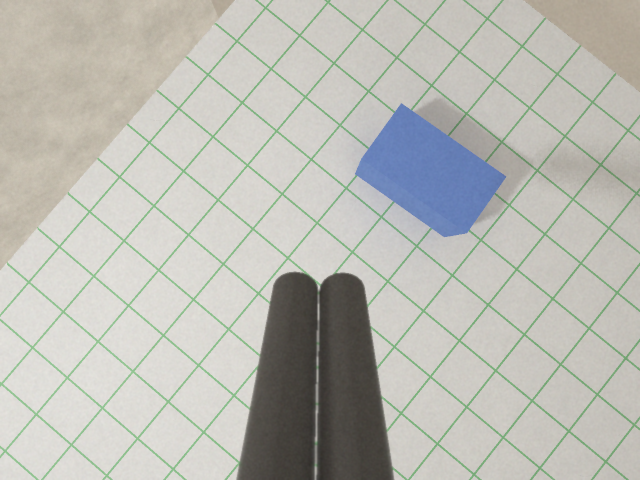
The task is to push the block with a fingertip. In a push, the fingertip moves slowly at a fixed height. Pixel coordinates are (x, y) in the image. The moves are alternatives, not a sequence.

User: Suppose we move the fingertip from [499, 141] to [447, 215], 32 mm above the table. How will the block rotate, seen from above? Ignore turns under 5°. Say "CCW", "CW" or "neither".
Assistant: CW

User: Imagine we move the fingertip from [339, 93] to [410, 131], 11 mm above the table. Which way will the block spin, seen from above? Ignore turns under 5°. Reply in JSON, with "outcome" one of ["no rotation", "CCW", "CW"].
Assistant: {"outcome": "CW"}

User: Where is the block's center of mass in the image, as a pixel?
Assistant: [424, 175]

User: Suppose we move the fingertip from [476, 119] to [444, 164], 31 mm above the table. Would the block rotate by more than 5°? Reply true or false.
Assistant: true
